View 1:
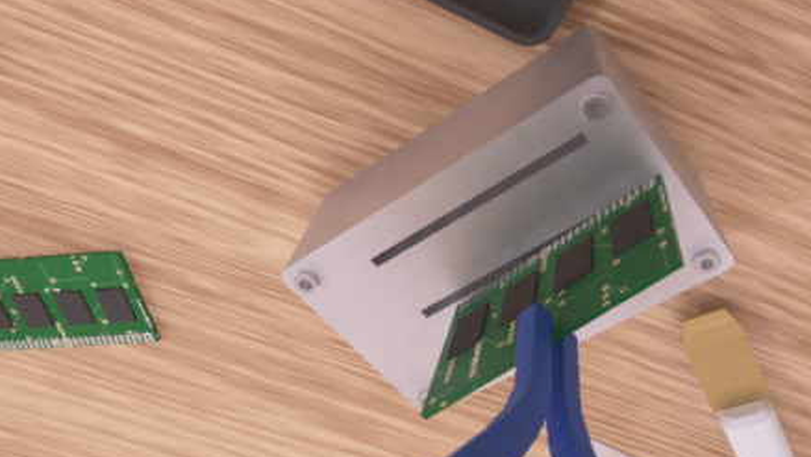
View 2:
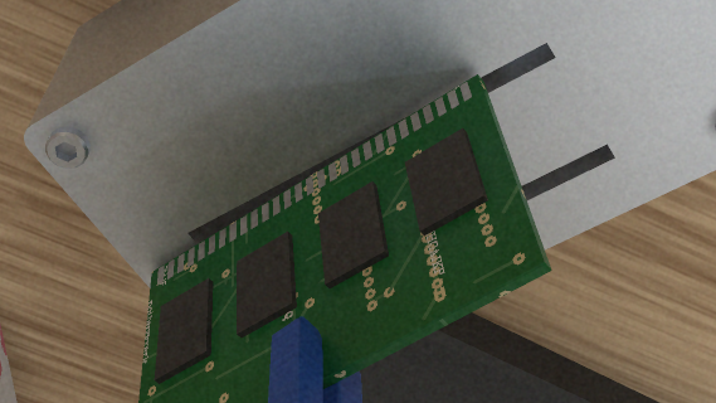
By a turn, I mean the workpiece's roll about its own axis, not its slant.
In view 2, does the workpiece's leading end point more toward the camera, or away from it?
Away

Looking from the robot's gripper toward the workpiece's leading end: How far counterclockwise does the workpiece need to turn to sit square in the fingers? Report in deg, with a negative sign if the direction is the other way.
5

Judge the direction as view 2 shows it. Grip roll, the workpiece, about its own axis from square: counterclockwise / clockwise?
Clockwise
